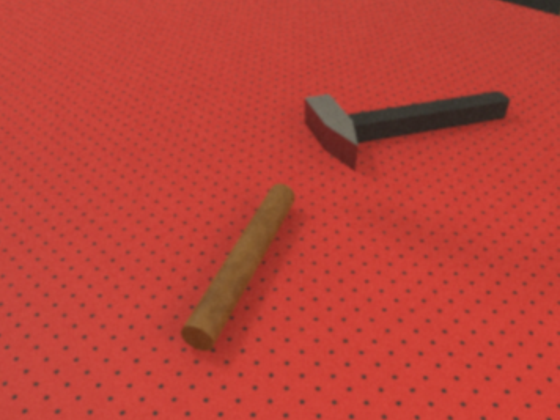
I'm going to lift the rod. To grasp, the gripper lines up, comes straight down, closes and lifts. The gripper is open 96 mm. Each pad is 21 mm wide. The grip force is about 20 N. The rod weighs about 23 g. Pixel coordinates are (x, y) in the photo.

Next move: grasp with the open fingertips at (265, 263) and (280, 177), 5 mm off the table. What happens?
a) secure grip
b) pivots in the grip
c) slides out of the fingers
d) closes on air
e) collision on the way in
e
